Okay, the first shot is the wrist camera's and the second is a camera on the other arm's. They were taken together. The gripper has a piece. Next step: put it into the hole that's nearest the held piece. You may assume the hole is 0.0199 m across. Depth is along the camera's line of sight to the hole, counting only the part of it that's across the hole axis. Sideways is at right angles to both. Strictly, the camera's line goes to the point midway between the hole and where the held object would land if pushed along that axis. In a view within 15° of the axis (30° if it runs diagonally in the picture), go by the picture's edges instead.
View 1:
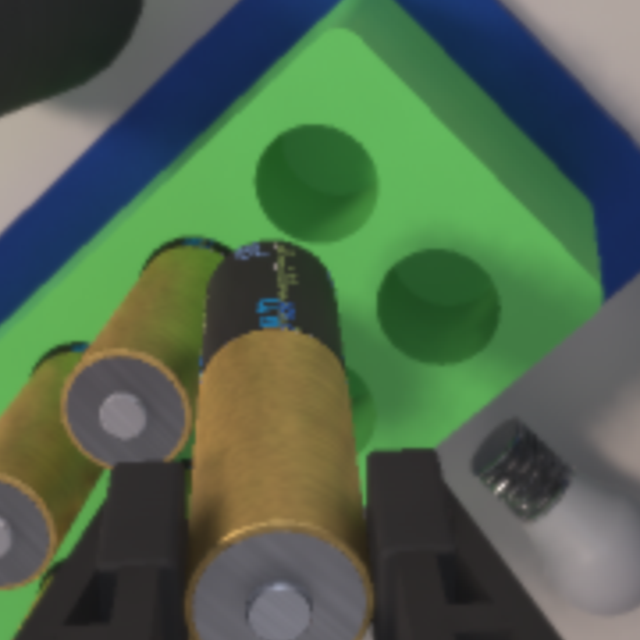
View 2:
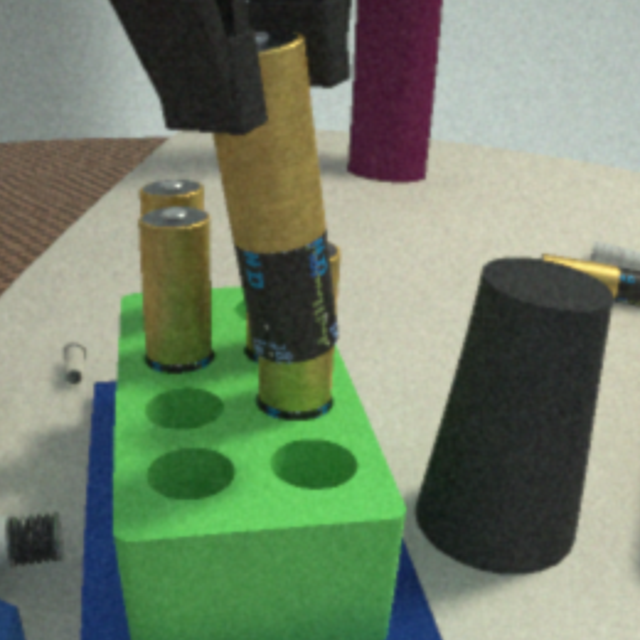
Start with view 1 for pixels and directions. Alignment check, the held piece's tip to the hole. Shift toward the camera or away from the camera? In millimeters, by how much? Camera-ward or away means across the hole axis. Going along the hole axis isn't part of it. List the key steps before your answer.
View 1: tip at [270, 298], hole at [316, 184]
View 2: tip at [296, 339], hole at [313, 463]
Let g be the gap along the axis, d the offset away from view 1's camera, and s the offset to the right in view 1
s ≈ 1.2 mm
In view 1 it looks 17.1 mm out along the axis: 0.35 g + 0.94 d - 0.01 s = 17.1
In view 2 it looks 26.2 mm out along the axis: 0.82 g + 0.48 d - 0.31 s = 26.2
Solving: g = 27.8 mm, d = 7.8 mm
Final answer: Toward, 7.8 mm
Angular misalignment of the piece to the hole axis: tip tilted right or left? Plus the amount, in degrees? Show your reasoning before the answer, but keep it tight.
Tip at [270, 298]
50 mm back along its center line: [277, 512]
If it were straight, that would be at [182, 486]
The difference has a component of 96.1 px right
At about 9.49 px/mm, that's 96.1 / 9.49 = 10.1 mm
Its tail end leans asin(10.1 / 50) = 12° that way, so its tip points left
Final answer: Left, 12 deg
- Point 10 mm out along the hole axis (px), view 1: [306, 205]
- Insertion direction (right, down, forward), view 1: [0.13, -0.21, 0.97]
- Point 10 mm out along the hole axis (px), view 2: [316, 426]
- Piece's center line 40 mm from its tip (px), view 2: [269, 167]
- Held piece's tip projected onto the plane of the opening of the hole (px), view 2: [292, 447]
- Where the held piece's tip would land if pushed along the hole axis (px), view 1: [303, 229]
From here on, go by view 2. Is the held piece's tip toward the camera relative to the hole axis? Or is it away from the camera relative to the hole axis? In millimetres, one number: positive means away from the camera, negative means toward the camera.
6.1
